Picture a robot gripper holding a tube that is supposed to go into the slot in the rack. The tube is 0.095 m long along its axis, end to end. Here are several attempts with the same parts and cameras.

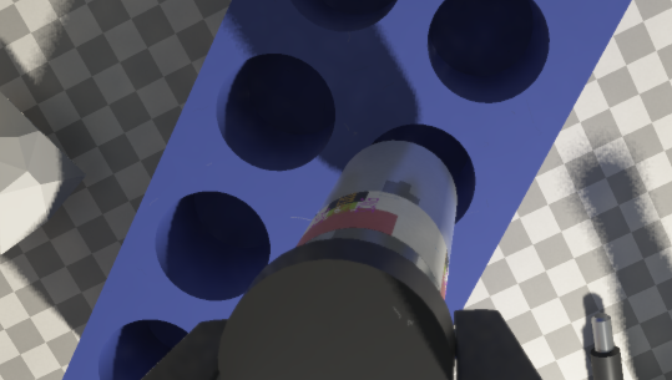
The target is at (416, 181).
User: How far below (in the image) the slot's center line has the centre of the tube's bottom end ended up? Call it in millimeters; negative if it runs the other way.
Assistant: 0.4
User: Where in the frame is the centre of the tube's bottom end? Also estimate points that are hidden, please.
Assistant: (396, 198)

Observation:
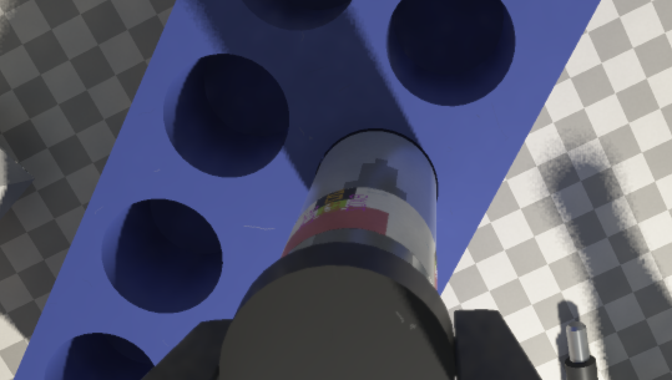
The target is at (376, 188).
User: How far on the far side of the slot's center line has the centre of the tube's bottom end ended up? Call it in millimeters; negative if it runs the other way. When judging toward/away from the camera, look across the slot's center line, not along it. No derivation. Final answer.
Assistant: 0.0
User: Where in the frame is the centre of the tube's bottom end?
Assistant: (376, 189)

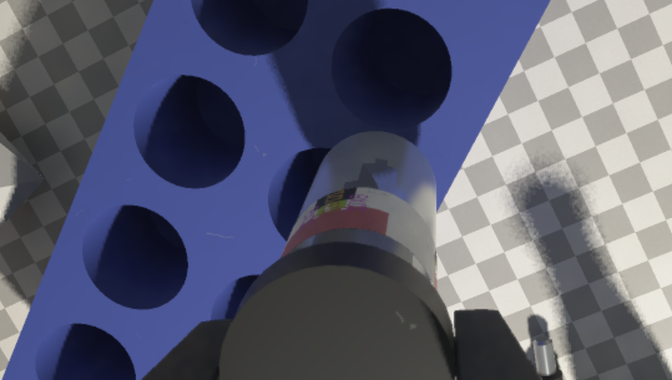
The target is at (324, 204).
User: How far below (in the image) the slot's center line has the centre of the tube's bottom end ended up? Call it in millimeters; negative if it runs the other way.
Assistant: -7.9
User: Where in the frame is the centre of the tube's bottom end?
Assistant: (376, 189)

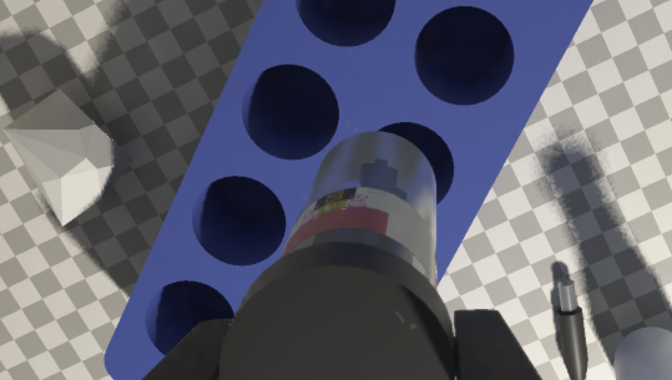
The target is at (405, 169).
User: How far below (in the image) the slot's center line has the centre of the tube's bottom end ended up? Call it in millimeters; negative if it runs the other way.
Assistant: -13.7
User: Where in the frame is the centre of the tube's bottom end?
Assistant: (376, 189)

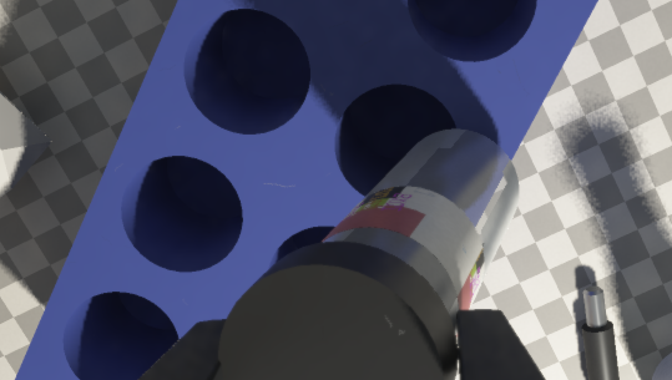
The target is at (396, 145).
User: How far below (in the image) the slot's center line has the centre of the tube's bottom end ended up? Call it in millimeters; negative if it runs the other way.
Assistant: 8.5
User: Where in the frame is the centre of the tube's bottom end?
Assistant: (459, 187)

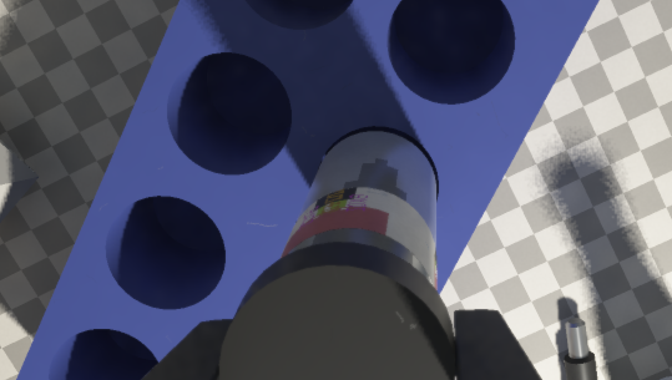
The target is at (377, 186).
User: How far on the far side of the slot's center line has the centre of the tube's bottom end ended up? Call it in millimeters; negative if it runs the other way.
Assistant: -0.1
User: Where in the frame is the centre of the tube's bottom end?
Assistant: (376, 189)

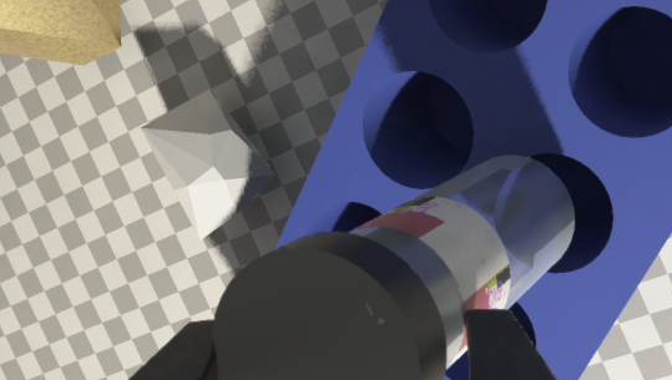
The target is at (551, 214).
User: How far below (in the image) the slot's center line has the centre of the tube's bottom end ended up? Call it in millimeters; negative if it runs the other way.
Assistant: -1.3
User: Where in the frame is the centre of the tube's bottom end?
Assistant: (515, 215)

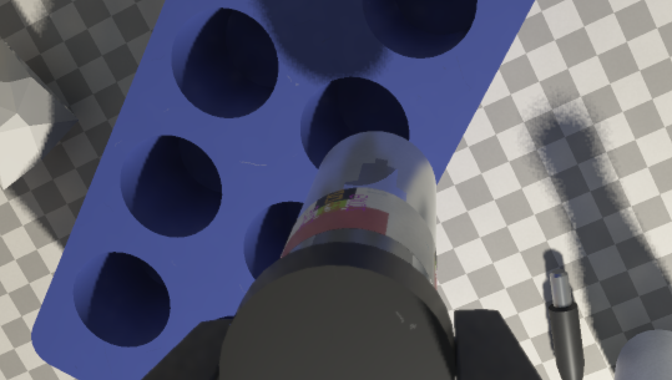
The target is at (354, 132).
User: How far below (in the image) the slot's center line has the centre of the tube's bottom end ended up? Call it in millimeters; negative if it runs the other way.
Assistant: 6.0
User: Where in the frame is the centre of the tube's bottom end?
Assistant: (376, 189)
